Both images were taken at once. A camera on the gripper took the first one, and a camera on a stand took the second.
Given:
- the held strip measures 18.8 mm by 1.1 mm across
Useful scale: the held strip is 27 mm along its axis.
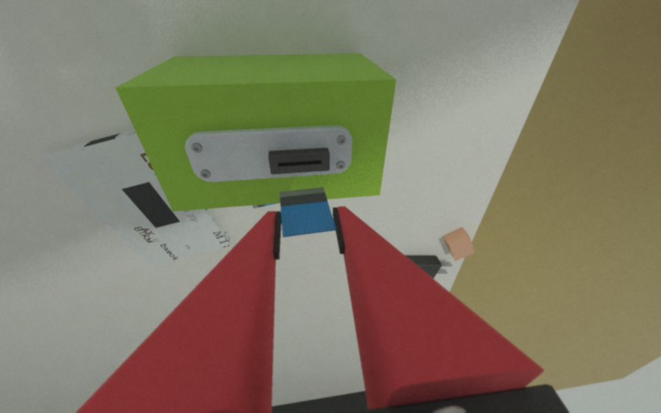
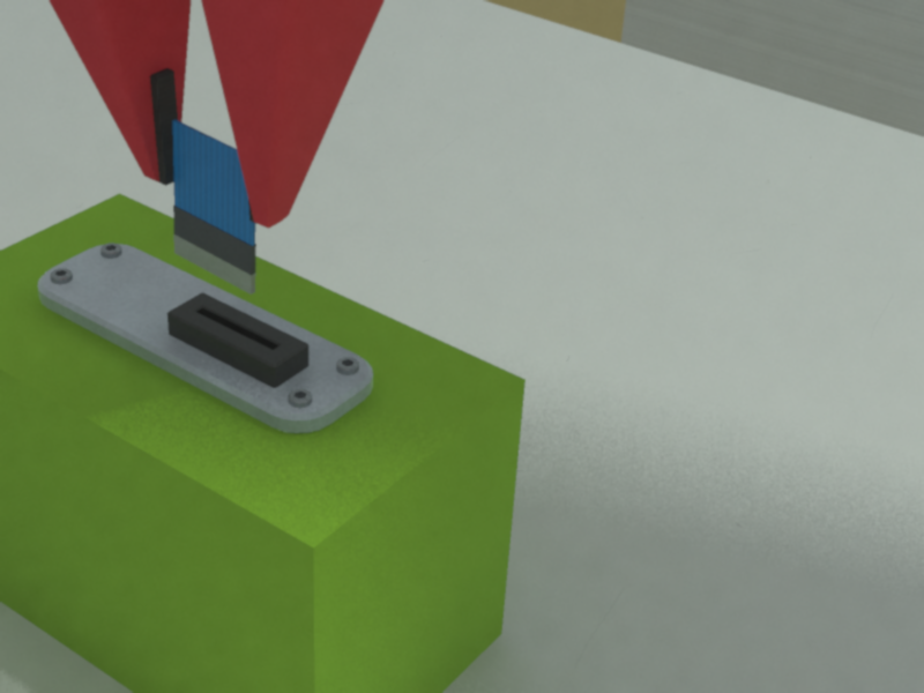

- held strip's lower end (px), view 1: (301, 190)
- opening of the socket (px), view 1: (300, 163)
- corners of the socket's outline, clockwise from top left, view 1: (278, 163), (321, 160), (321, 164), (278, 167)
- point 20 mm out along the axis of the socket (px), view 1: (302, 188)
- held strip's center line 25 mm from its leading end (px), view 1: (309, 229)
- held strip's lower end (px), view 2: (214, 272)
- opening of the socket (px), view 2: (237, 327)
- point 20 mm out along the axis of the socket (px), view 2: (233, 234)
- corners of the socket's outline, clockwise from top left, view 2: (195, 310), (202, 306), (279, 344), (272, 348)
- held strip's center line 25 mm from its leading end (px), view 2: (214, 148)
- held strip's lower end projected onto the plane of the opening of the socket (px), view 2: (217, 338)
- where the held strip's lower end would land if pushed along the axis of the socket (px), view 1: (300, 173)
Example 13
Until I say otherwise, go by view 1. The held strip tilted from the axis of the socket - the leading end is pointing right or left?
left
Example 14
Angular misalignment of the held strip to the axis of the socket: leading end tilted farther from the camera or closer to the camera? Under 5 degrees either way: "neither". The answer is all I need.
neither
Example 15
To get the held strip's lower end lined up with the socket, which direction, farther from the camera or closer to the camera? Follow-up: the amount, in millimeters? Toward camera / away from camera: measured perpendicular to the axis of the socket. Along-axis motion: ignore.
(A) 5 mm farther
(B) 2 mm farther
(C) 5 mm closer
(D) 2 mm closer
C
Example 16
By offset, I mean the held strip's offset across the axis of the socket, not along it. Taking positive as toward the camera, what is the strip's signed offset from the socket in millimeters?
-5 mm
